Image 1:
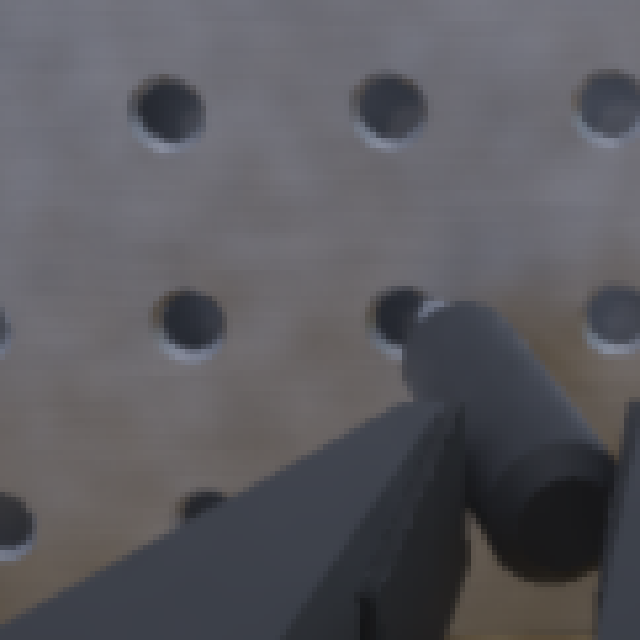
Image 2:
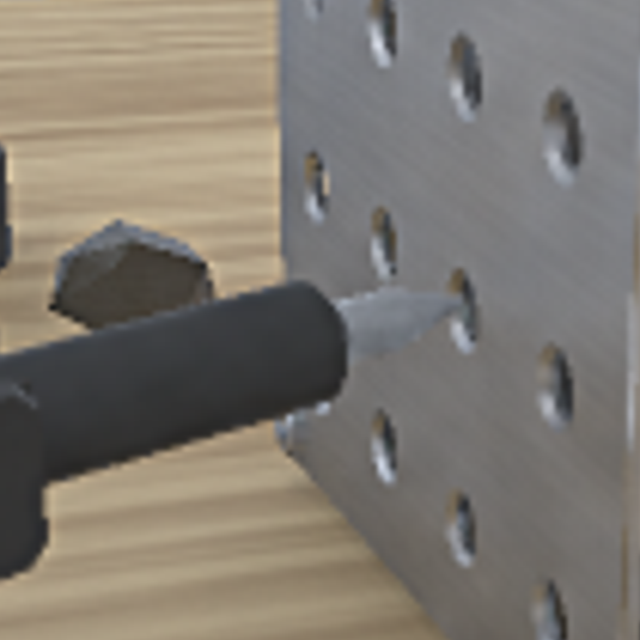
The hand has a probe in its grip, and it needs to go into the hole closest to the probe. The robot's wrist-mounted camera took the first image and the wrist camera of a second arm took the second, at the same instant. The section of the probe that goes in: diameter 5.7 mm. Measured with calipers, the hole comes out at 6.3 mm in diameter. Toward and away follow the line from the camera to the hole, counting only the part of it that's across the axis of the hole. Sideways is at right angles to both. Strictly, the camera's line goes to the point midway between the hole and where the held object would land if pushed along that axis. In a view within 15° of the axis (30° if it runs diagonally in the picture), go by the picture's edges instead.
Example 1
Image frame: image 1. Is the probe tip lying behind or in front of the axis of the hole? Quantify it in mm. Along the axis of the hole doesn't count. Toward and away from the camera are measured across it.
3.3 mm in front
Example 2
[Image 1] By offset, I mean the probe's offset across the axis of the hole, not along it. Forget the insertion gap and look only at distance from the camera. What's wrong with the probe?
Too close to the camera.
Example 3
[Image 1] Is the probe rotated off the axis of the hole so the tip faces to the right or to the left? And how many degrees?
16.8 degrees left
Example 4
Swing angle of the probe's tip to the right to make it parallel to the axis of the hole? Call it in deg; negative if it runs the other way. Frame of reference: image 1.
+16.8
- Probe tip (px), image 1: [427, 306]
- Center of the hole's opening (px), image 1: [402, 322]
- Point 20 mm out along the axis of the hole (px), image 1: [362, 387]
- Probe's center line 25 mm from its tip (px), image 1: [476, 383]
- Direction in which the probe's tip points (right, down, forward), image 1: [-0.35, -0.24, 0.90]
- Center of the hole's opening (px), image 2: [462, 310]
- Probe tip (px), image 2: [461, 300]
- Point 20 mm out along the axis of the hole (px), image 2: [259, 334]
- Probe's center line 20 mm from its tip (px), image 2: [290, 347]
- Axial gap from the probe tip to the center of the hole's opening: 1.3 mm
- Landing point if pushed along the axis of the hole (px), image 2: [474, 299]
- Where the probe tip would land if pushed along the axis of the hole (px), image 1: [429, 302]
